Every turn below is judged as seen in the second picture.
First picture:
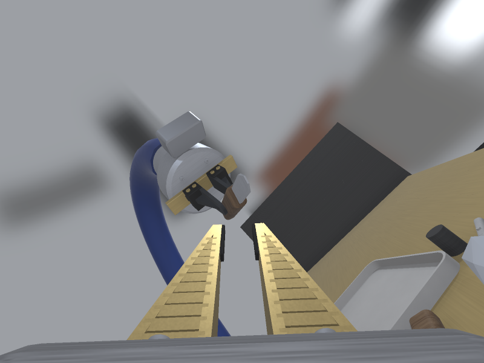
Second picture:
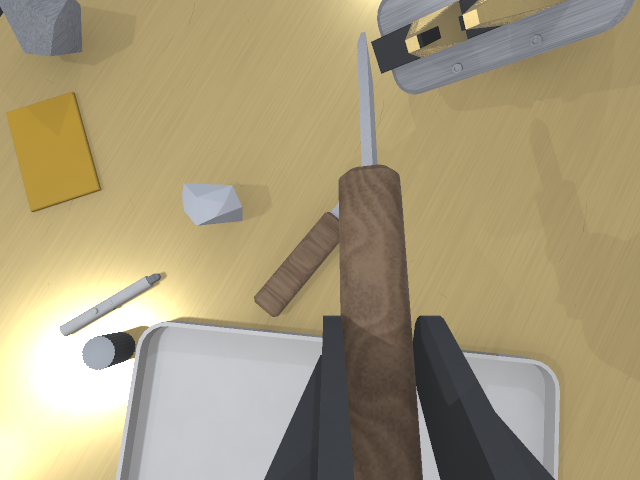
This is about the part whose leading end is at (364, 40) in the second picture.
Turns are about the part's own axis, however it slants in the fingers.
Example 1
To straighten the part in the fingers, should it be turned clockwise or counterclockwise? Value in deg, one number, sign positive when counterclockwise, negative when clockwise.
-13.2
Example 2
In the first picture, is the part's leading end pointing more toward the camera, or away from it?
toward
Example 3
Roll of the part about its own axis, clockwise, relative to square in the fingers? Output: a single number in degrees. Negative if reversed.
-13.2
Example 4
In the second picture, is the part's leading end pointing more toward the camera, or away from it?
away
